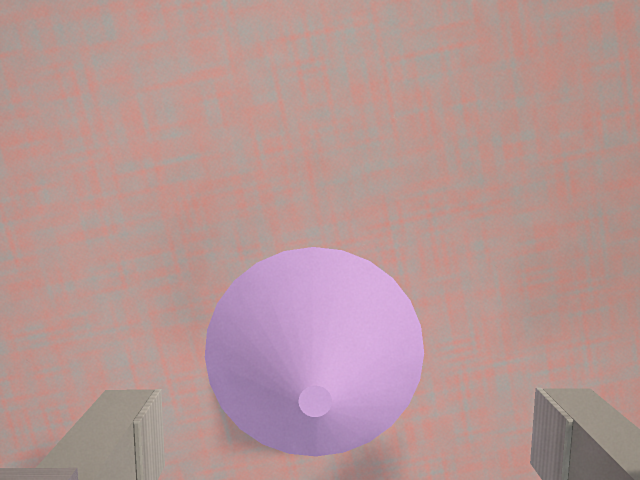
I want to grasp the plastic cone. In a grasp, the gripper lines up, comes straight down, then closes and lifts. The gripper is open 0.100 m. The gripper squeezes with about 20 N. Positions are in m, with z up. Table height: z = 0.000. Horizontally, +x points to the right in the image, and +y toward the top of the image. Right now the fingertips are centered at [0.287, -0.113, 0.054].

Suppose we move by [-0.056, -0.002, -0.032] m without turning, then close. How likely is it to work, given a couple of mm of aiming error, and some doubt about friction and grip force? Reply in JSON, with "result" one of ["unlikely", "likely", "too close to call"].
{"result": "unlikely"}

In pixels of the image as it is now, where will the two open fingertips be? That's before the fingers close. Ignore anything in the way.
[22, 384] and [325, 383]

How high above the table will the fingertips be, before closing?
0.023 m
